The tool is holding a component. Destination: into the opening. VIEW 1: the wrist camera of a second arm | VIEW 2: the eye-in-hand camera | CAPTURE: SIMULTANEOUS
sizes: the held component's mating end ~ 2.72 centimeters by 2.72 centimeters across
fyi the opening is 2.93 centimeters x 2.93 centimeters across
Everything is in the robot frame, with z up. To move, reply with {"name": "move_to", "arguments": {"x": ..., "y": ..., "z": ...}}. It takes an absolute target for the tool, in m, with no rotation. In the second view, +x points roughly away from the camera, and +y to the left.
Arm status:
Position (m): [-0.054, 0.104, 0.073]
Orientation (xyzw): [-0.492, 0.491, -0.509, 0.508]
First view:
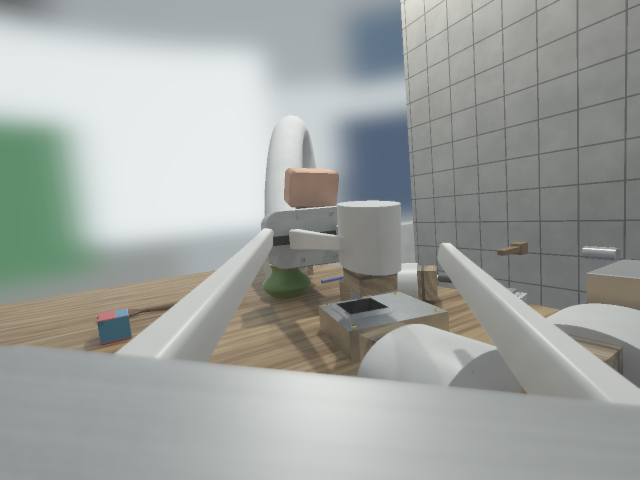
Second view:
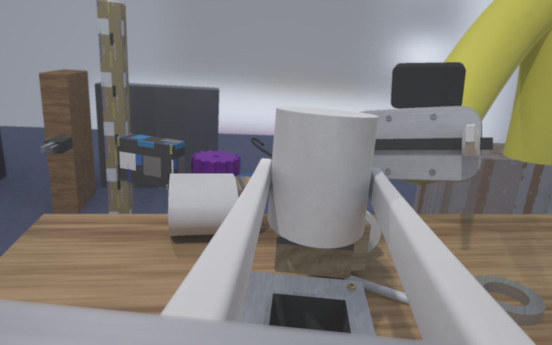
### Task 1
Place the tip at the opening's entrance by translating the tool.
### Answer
{"name": "move_to", "arguments": {"x": -0.069, "y": 0.103, "z": 0.057}}
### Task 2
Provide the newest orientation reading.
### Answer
[-0.492, 0.491, -0.509, 0.508]
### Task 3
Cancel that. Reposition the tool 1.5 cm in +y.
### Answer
{"name": "move_to", "arguments": {"x": -0.054, "y": 0.119, "z": 0.073}}
